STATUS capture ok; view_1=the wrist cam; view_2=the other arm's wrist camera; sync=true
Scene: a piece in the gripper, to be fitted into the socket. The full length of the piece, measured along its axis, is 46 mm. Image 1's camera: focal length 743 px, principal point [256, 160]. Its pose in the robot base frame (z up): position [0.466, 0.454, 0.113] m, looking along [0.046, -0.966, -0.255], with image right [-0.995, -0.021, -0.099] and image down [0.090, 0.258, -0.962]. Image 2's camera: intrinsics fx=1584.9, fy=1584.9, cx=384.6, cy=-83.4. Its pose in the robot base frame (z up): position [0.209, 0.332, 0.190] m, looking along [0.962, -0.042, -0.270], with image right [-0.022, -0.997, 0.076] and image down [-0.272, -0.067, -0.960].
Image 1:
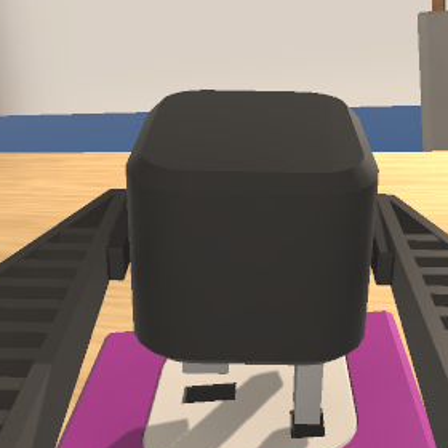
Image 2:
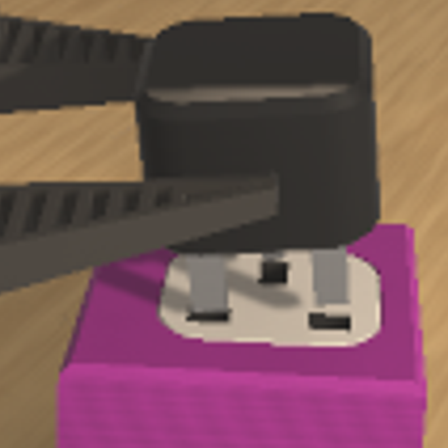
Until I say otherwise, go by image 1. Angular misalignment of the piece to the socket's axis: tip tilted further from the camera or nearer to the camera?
Further
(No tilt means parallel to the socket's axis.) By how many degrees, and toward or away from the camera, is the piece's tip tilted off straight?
7.7 degrees, away from the camera.
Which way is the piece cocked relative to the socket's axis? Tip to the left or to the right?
Left
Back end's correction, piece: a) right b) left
b
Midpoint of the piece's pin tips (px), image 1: [248, 369]
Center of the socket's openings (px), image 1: [251, 389]
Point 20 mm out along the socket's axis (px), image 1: [239, 286]
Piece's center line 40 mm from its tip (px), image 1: [252, 159]
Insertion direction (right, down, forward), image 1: [0.10, 0.96, 0.25]
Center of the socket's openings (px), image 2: [272, 292]
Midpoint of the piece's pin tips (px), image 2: [273, 272]
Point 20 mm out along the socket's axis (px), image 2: [278, 194]
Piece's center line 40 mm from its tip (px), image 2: [257, 83]
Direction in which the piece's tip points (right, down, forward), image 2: [0.04, 0.92, 0.39]
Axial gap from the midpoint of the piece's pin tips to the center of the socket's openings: 4.1 mm
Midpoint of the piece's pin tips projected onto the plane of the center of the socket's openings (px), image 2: [272, 292]
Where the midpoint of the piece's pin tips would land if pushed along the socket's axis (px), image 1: [250, 389]
